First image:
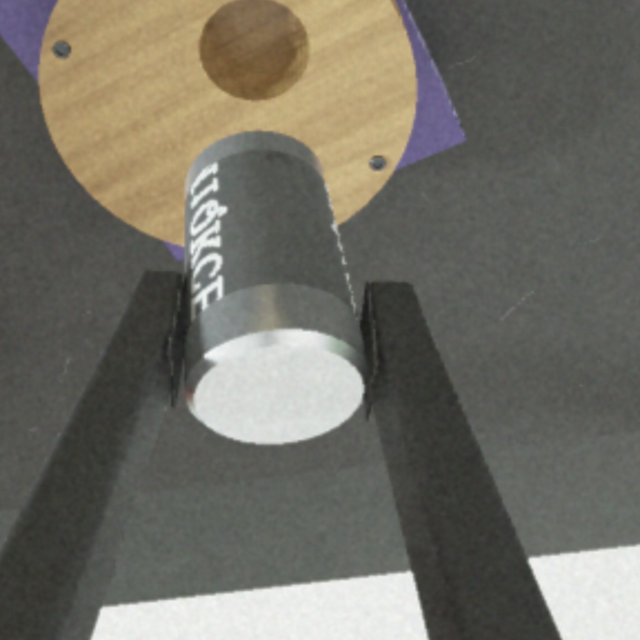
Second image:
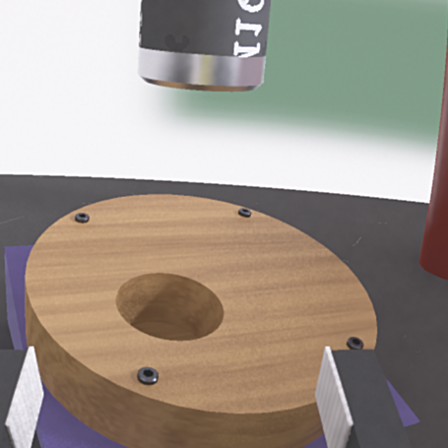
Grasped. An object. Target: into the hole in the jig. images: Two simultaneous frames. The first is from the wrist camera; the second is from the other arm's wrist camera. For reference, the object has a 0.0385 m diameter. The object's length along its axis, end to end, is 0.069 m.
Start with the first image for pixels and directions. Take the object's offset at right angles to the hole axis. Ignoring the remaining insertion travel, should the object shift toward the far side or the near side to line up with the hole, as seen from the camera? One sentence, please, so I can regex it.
It should shift toward the near side.
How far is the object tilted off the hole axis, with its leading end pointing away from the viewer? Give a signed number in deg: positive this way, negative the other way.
-5
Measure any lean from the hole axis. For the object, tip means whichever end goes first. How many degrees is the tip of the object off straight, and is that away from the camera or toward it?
5°, toward the camera
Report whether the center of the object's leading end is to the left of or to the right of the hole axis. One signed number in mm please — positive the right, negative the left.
4.6
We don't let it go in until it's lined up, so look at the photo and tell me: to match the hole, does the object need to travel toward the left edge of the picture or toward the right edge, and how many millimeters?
Toward the left edge, 4.6 mm
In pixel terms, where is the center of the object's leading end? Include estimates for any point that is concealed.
(254, 183)
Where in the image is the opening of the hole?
(254, 51)
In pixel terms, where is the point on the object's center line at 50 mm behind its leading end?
(270, 324)
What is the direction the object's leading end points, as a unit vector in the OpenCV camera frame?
[-0.05, -0.65, 0.76]
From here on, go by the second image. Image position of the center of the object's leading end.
(199, 82)
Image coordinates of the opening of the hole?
(170, 304)
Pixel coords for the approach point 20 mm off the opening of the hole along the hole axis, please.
(178, 259)
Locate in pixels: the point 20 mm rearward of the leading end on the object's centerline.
(204, 18)
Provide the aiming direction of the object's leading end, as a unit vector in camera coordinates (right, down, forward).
[-0.06, 0.88, 0.47]
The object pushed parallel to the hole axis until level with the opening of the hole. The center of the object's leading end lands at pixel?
(160, 296)
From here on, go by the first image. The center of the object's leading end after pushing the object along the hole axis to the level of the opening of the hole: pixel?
(265, 59)
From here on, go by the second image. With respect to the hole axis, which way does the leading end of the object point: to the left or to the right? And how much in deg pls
right, 6°
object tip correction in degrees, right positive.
-6
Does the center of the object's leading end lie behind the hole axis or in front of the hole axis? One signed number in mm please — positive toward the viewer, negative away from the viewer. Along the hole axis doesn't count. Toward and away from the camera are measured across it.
-3.5
